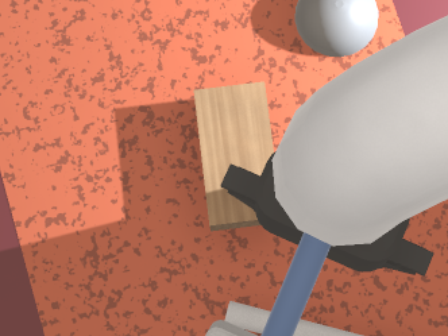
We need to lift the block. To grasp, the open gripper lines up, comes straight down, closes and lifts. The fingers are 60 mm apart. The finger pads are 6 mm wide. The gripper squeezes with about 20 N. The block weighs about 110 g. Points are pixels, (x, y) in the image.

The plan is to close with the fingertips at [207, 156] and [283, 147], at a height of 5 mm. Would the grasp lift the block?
No.
